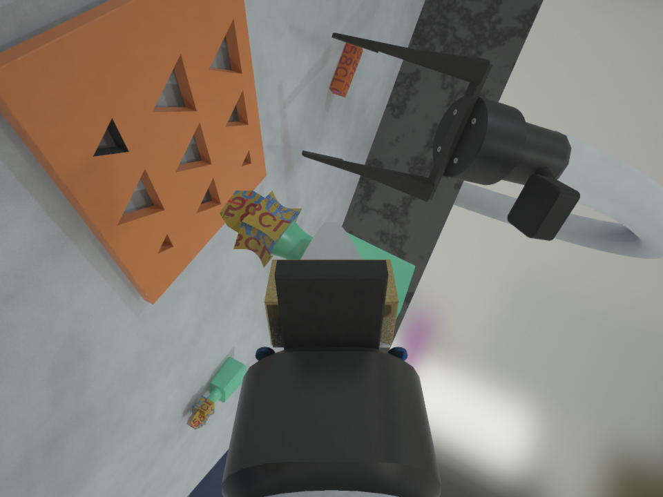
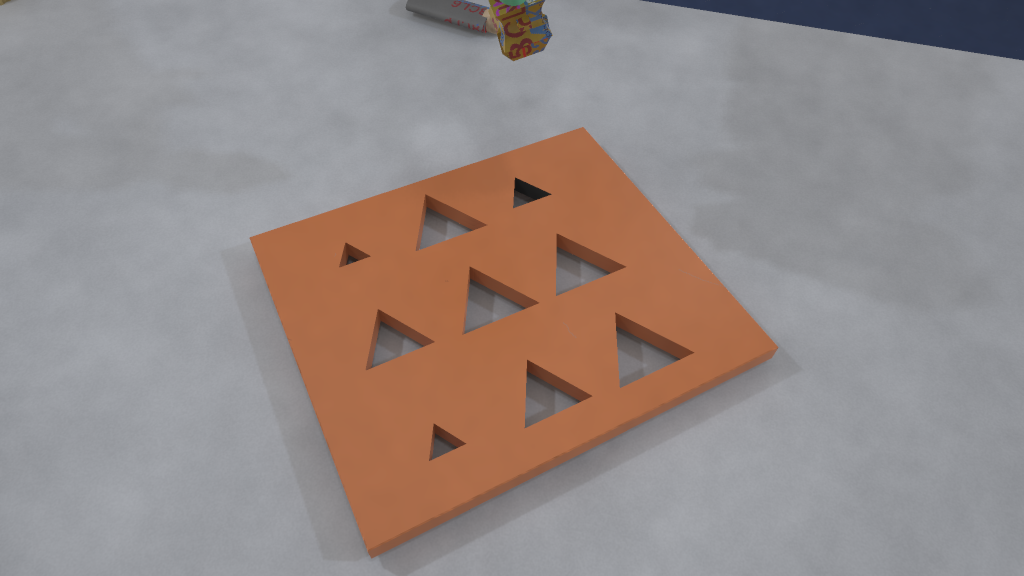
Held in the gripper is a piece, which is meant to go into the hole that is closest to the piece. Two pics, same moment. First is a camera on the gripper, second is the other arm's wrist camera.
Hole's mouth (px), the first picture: [111, 142]
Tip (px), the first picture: [228, 204]
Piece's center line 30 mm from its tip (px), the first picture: [294, 244]
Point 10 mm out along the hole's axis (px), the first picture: [129, 150]
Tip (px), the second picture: [526, 50]
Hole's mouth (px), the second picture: [526, 193]
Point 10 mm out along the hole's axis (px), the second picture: [527, 175]
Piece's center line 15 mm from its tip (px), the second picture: [517, 13]
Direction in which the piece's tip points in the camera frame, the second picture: [0.20, 0.49, 0.85]
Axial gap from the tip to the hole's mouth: 63.8 mm
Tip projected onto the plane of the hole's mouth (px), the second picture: [519, 186]
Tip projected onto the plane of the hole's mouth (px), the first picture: [104, 150]
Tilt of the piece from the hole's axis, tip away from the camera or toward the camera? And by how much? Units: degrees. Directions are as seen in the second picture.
Away, 8 deg
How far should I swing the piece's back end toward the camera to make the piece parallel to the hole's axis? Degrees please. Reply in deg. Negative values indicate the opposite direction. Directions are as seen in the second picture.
-8
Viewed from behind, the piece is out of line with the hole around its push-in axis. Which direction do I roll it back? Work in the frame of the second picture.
Counterclockwise
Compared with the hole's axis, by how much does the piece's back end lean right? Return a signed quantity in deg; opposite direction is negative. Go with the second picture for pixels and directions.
-13
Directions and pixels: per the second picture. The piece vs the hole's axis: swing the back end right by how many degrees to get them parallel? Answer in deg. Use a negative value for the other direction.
13
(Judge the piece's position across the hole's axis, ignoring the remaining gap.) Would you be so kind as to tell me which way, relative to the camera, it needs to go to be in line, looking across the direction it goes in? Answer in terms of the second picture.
Toward the camera
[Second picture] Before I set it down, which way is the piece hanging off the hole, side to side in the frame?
Left
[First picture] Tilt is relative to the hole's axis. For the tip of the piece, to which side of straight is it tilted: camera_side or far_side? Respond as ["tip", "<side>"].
["tip", "camera_side"]
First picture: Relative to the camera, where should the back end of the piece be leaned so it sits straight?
Toward the camera
